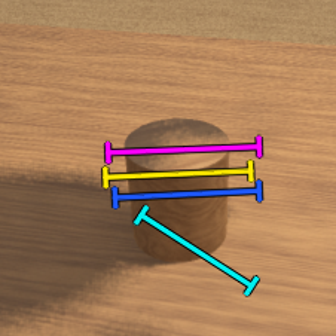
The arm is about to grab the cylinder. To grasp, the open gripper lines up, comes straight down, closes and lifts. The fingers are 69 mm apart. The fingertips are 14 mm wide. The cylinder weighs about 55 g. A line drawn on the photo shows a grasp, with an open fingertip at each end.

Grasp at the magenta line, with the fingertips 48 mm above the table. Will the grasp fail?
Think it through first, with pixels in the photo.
Open fingertips: [108, 152] and [259, 146]
Way in: clear.
The fingers overlap it by 3 mm from their tips.
Width at the pads: 47 mm
Once gripped, the pads press on it head-on.
Weight: about 55 g
Center of mass: [178, 188], 1 mm horizontally from the middle of where it's gripped
The pads can hold that.
Answer: No
